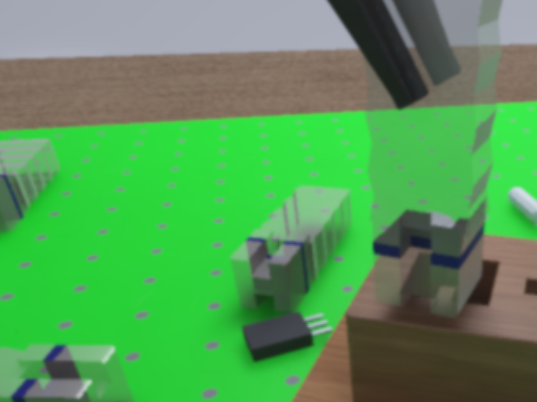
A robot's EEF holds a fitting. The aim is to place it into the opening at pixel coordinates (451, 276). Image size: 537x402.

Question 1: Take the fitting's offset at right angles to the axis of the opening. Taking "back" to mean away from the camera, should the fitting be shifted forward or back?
back

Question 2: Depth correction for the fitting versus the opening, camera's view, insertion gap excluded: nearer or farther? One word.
farther

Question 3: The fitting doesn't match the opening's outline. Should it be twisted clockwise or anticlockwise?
anticlockwise

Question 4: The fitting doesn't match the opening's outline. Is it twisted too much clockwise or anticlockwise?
clockwise

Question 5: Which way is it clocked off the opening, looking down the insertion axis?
Clockwise

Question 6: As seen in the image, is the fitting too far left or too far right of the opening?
Too far left

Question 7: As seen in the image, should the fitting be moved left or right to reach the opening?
Right

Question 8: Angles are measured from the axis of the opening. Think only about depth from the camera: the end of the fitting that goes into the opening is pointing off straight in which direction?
Toward the camera

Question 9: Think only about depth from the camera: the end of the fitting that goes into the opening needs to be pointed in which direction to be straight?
Away from the camera
